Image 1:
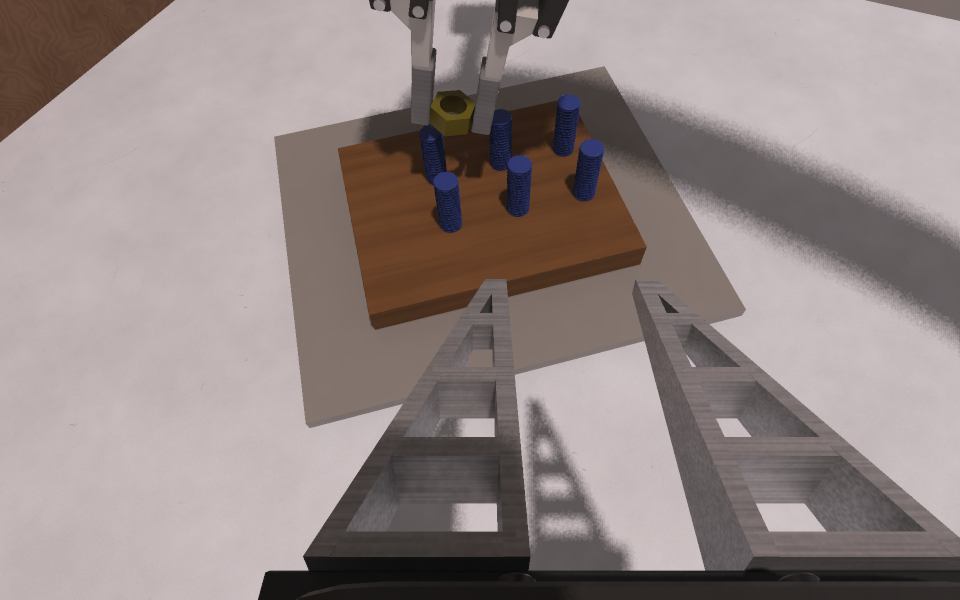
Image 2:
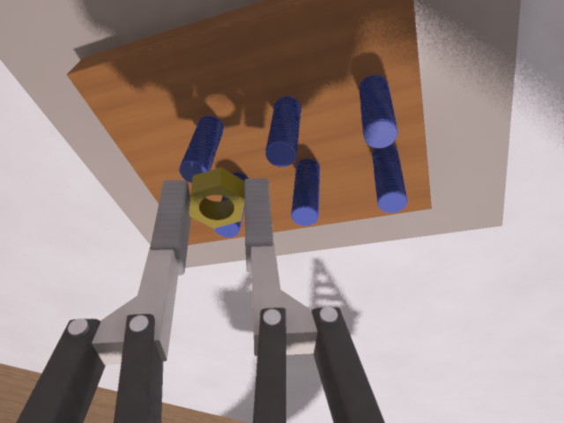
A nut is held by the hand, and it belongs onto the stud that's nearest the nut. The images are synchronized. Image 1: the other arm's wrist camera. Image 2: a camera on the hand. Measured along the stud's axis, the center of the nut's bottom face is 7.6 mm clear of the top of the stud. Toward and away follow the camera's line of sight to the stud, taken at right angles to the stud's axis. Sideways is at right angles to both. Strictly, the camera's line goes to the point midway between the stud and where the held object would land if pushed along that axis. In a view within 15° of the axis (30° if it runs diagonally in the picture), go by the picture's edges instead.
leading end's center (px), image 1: [451, 121]
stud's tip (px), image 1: [430, 131]
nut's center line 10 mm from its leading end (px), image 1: [453, 105]
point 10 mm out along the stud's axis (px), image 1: [428, 116]
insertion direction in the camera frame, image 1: [0.05, 0.51, 0.86]
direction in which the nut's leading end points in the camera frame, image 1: [-0.12, 0.50, 0.86]
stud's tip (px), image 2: [193, 173]
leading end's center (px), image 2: [217, 189]
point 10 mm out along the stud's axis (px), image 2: [186, 190]
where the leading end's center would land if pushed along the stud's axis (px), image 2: [221, 176]
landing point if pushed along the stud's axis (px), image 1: [452, 133]
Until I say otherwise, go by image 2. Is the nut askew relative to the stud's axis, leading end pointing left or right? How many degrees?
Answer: left, 9°
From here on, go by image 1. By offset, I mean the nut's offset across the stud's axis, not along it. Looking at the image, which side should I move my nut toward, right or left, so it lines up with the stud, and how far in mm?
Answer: Left, 10.9 mm
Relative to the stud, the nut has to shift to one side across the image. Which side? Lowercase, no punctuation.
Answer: left
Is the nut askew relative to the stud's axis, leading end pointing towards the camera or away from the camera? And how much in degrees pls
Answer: away, 2°
